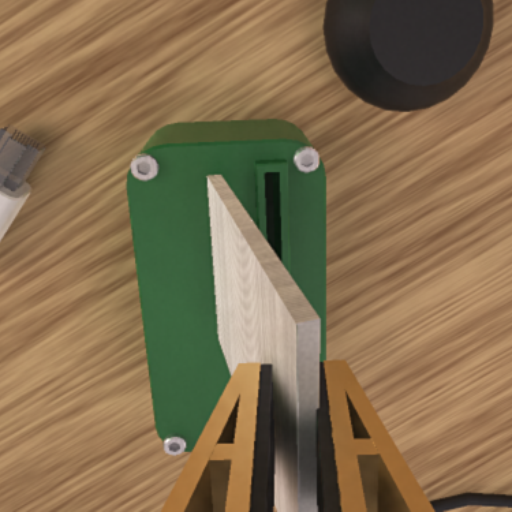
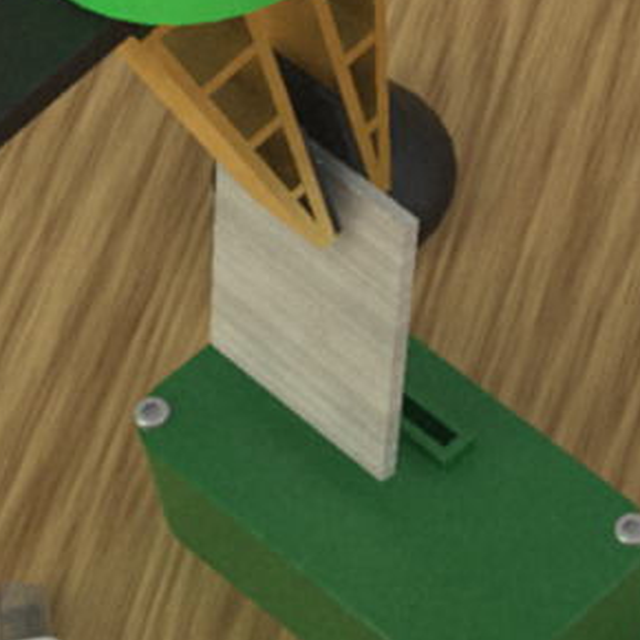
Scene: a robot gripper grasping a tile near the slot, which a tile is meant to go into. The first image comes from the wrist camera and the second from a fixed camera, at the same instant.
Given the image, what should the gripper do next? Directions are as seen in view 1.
Tilt the tile's back end 12.1° to the left and 2.3° nearer to the camera, pivoting on its leading end. Move the tile 15 mm to the right and 2 mm further from the camera. Then slide it straight in.

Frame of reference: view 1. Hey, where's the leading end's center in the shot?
[219, 260]

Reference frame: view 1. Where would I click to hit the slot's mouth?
[274, 256]

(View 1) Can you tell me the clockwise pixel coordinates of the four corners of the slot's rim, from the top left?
[264, 172], [279, 171], [284, 331], [270, 333]

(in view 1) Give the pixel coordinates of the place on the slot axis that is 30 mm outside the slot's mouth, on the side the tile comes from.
[286, 315]

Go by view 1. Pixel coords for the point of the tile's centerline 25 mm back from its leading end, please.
[241, 310]

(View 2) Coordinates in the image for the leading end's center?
[301, 408]

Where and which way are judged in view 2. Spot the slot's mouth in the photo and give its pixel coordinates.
[364, 374]

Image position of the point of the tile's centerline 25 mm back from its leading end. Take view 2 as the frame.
[307, 315]

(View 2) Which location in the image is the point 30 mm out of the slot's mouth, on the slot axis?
[344, 278]

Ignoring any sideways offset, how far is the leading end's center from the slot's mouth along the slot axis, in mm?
3 mm

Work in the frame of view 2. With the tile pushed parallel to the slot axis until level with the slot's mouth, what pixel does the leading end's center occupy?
[303, 417]

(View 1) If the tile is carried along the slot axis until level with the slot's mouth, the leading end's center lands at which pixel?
[219, 255]

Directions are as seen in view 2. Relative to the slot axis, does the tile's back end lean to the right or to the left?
Right
